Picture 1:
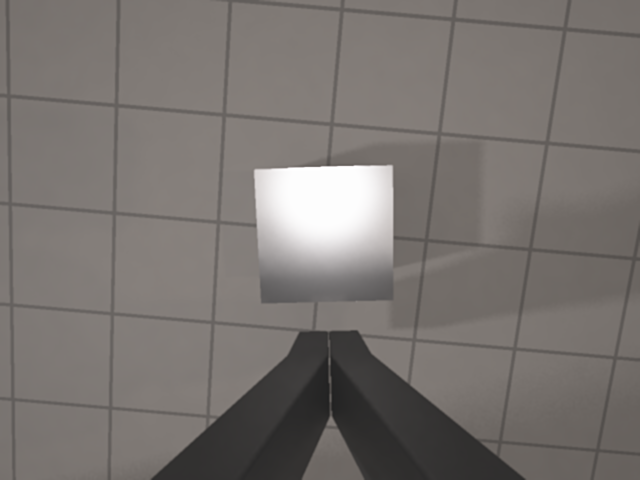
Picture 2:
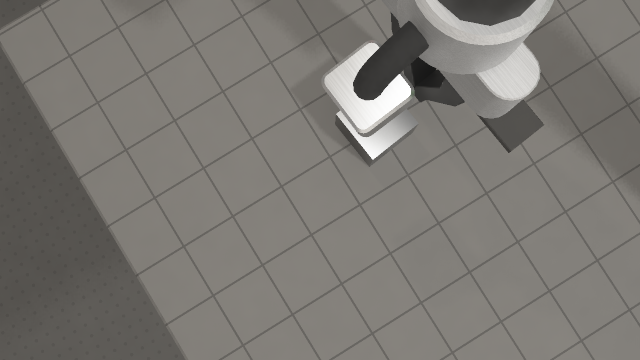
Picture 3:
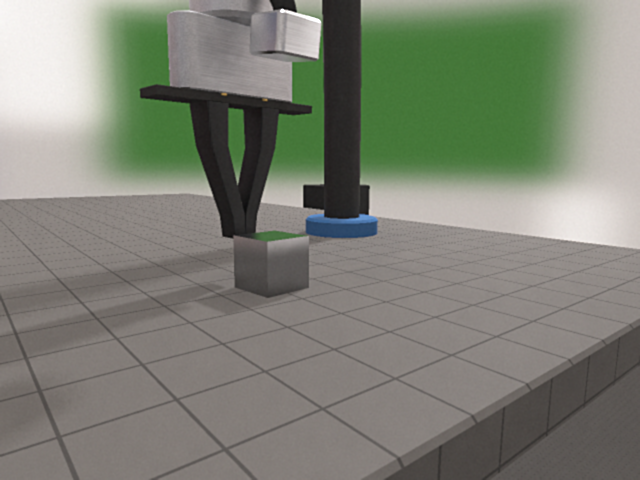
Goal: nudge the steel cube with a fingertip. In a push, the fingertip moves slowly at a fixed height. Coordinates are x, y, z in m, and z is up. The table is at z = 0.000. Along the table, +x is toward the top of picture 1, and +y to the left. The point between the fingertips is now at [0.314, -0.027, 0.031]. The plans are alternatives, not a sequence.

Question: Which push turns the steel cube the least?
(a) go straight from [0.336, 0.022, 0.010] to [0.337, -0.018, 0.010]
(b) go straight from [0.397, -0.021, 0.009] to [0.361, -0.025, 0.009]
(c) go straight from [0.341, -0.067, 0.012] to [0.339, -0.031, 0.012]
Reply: (b)

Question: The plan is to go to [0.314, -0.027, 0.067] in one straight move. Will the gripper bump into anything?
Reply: No.

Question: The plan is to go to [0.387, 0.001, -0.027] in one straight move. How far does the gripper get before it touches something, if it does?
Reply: About 0.013 m

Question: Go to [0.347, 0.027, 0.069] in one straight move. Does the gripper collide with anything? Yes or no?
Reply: No

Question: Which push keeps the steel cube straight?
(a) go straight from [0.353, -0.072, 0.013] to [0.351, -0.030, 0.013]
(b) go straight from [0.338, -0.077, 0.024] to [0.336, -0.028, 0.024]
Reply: (a)
